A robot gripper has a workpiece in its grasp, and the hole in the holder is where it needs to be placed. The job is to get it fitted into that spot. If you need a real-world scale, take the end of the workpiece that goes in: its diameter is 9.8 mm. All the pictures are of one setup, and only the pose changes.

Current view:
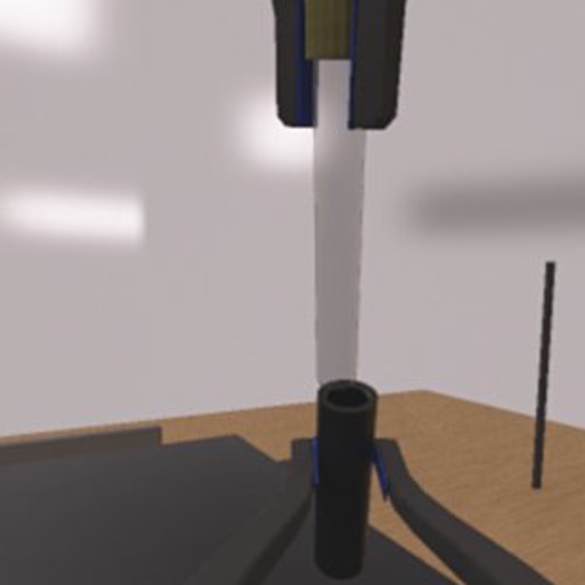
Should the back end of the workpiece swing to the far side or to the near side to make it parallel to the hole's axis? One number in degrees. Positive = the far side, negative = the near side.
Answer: 2
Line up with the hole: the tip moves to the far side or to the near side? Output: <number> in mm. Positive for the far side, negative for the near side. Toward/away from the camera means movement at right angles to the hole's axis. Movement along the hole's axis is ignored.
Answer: 6
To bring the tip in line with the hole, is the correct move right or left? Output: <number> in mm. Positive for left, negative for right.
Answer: -3
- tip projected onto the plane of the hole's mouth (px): [335, 407]
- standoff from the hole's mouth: 8 mm

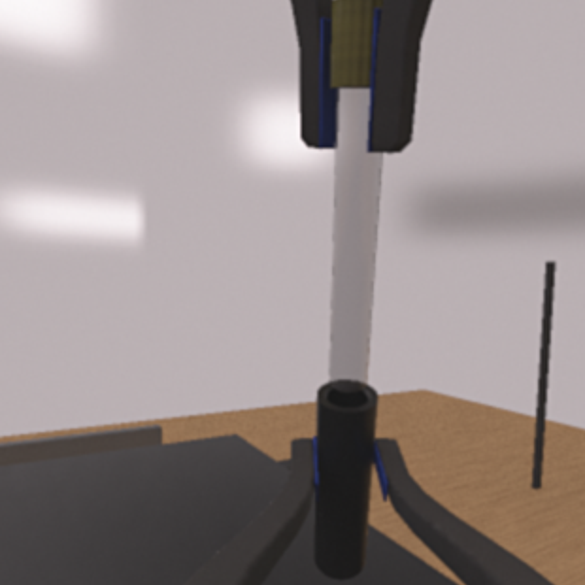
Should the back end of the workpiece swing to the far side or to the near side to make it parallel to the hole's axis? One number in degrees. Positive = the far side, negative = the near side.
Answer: 0
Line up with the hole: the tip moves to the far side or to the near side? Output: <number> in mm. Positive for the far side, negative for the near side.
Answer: 0
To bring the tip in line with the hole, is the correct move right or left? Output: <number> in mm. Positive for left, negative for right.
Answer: 0
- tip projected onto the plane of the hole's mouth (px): [347, 394]
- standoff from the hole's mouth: 3 mm

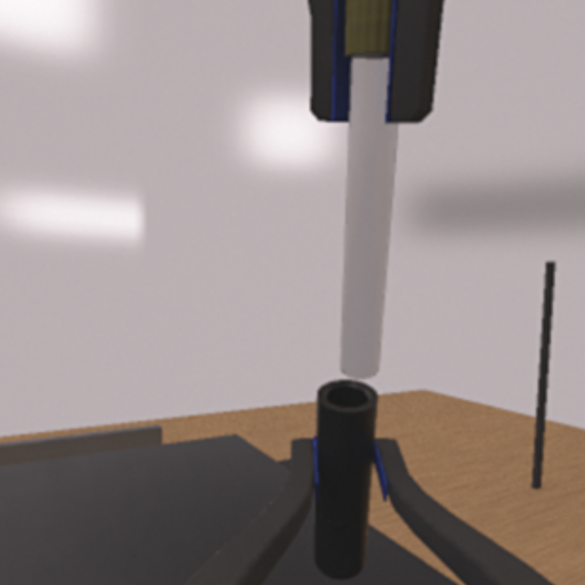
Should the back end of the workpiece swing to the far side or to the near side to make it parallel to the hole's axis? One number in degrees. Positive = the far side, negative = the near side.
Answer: 0
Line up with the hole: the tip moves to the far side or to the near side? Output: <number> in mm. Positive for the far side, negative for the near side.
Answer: 2
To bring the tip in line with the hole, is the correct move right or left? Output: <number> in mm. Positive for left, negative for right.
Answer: 3
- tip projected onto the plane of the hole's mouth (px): [357, 399]
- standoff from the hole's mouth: 9 mm

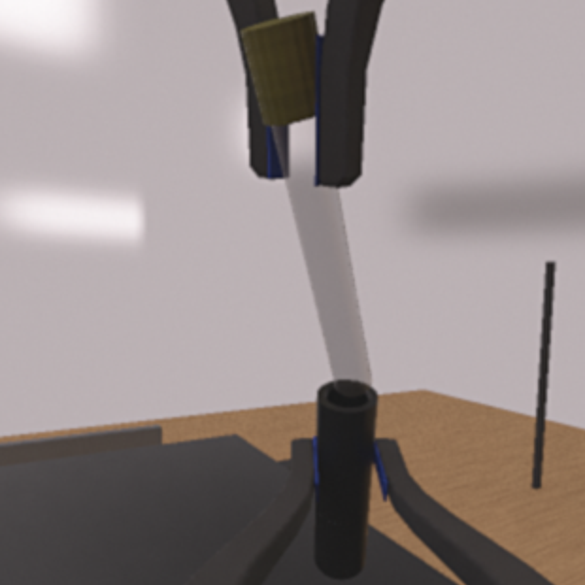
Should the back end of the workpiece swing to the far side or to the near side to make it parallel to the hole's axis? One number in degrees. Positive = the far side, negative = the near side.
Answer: 14
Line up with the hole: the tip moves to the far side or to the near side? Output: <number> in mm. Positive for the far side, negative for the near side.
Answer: -2
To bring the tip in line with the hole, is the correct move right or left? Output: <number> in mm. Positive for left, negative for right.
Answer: 2
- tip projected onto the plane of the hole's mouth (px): [353, 390]
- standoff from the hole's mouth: 2 mm

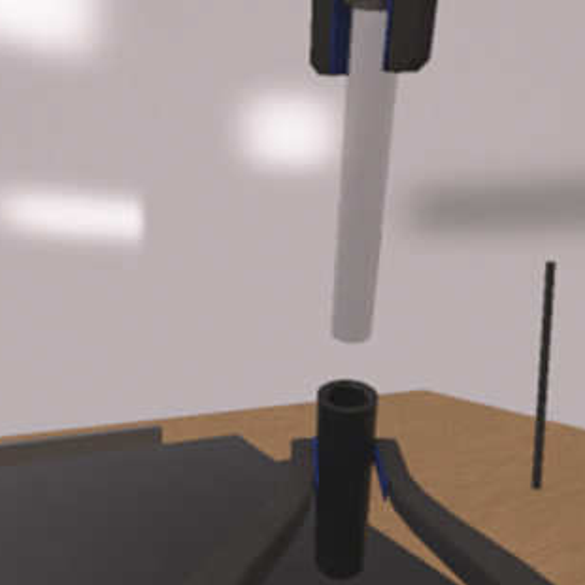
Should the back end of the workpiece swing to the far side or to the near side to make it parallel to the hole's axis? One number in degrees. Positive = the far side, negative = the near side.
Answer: -1
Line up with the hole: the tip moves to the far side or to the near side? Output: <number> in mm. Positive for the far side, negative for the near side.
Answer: 0
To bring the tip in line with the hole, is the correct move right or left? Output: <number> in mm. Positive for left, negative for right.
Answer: 0
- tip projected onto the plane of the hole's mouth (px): [347, 395]
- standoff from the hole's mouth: 17 mm
